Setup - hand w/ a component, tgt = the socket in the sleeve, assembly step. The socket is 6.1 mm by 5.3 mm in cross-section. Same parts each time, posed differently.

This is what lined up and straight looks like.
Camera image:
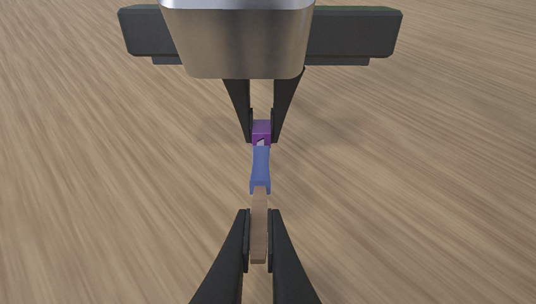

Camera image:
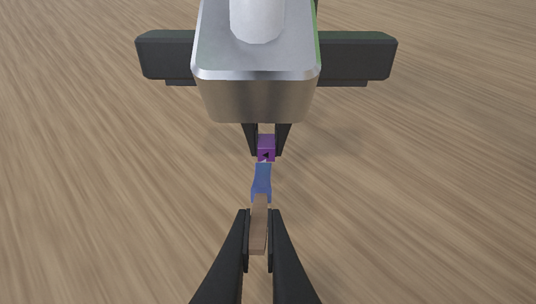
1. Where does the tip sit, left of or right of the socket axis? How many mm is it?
1.8 mm left
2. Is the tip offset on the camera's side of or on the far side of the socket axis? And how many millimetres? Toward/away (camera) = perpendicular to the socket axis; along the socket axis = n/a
1.1 mm to the far side
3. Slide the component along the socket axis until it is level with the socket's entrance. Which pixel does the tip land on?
(263, 156)

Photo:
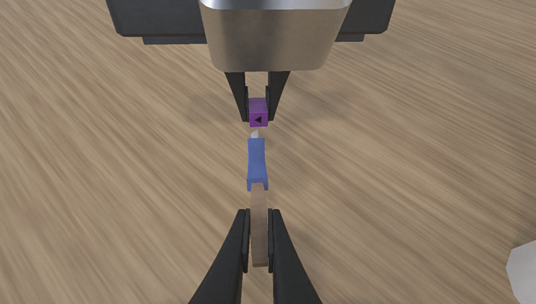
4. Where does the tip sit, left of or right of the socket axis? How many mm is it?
3.2 mm left
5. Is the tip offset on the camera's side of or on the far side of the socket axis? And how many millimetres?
2.6 mm to the far side
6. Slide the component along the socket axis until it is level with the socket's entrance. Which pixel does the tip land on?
(254, 123)

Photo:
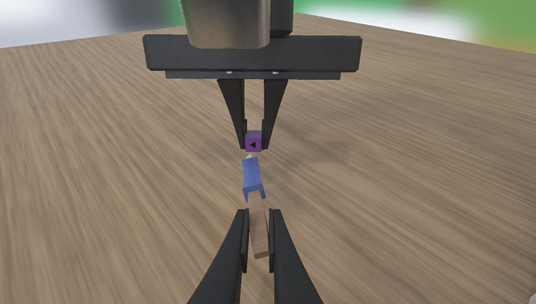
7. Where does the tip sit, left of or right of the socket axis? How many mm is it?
1.2 mm left
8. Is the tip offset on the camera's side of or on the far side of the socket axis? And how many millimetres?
0.3 mm to the far side
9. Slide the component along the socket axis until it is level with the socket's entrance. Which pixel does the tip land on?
(251, 145)

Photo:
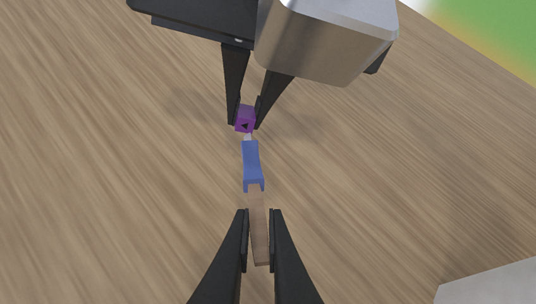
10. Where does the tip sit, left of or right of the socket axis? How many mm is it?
1.4 mm right
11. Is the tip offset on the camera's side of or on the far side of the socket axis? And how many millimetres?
0.4 mm to the far side
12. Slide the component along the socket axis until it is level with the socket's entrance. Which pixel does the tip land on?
(247, 126)

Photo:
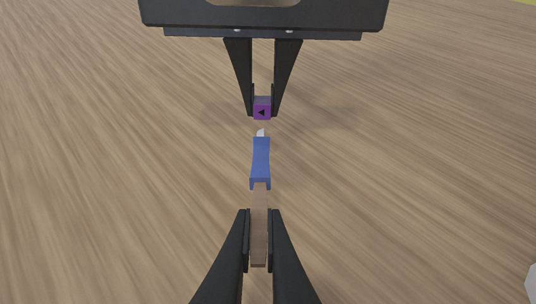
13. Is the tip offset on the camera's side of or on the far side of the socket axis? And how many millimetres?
3.8 mm to the far side
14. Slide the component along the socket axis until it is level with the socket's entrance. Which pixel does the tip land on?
(262, 117)

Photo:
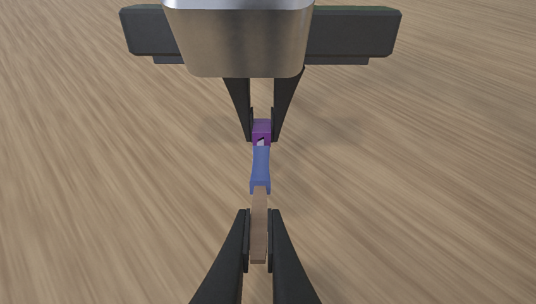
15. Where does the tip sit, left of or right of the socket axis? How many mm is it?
0.1 mm left
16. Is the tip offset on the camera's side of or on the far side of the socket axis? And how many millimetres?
0.0 mm
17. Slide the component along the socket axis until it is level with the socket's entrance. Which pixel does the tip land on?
(261, 139)

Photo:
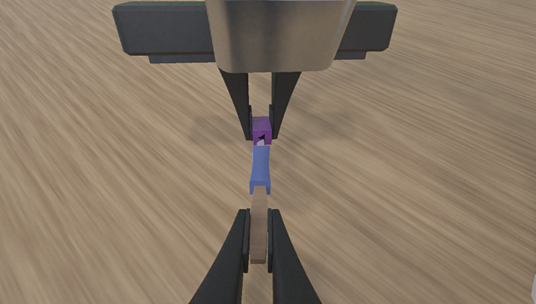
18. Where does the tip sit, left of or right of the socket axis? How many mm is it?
1.0 mm left
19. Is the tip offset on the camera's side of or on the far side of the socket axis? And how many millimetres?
1.8 mm to the far side
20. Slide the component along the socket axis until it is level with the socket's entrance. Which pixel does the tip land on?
(261, 140)
